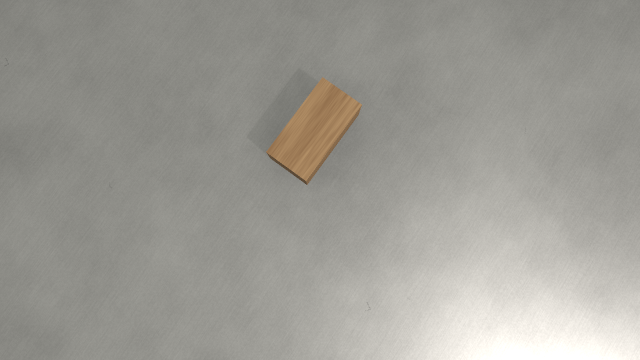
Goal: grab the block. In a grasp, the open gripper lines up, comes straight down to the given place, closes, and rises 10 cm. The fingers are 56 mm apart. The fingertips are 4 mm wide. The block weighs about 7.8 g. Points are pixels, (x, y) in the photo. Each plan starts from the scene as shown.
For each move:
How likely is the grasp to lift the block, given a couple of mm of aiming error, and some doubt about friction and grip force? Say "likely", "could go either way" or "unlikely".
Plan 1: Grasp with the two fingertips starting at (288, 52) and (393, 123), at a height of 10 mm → unlikely
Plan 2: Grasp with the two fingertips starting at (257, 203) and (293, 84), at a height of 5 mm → unlikely
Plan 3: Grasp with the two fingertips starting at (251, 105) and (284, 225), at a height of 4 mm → unlikely
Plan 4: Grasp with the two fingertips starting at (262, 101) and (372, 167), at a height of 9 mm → likely
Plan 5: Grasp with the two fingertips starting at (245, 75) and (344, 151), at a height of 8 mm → likely
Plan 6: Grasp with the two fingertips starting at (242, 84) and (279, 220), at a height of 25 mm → unlikely
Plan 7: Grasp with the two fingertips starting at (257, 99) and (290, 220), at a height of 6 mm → unlikely
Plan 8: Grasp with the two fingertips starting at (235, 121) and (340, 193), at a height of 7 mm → likely
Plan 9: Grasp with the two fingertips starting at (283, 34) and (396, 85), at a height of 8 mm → unlikely
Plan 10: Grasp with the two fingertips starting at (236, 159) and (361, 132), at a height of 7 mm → could go either way
